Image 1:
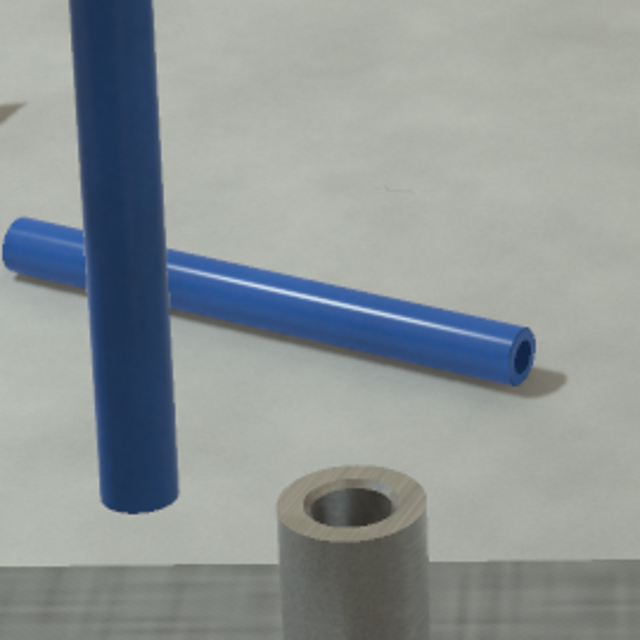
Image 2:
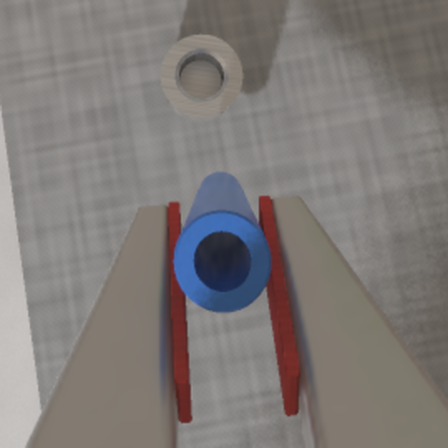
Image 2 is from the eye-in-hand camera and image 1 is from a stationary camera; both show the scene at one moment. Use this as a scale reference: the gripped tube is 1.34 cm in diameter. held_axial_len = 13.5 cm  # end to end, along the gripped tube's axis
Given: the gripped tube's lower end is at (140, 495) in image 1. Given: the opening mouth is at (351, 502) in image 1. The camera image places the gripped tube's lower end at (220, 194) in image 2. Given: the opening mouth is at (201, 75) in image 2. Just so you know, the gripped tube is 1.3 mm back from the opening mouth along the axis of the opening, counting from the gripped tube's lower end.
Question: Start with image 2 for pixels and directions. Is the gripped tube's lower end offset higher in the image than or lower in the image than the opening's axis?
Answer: lower
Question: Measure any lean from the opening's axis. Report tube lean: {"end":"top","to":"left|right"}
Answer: {"end":"top","to":"left"}
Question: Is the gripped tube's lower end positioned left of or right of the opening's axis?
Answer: right
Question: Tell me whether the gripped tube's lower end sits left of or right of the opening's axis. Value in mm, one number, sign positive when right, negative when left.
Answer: 5.5
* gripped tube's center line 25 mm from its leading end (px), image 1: (132, 364)
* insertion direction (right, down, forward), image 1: [-0.02, 0.92, 0.38]
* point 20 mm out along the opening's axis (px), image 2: (202, 69)
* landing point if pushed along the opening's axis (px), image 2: (220, 194)
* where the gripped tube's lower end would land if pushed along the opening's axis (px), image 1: (140, 501)
